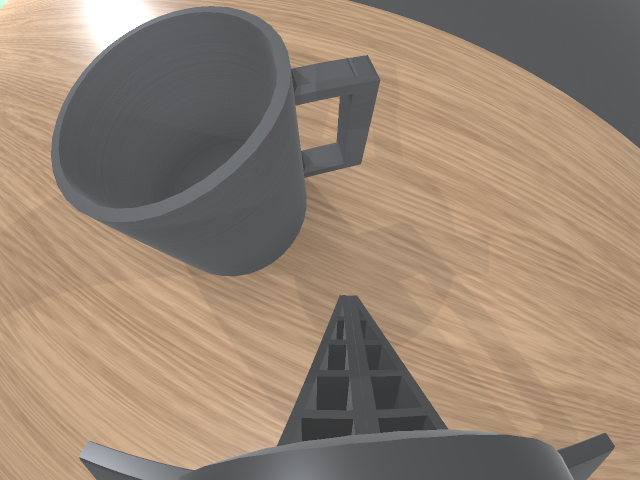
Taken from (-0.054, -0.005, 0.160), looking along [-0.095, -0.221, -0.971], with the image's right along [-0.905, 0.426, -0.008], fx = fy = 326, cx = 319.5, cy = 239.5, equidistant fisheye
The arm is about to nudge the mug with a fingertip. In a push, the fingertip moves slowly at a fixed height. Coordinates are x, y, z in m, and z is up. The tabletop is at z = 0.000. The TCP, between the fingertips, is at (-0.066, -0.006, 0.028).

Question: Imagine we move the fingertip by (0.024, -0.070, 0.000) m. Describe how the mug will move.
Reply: It slides along with almost no turn.
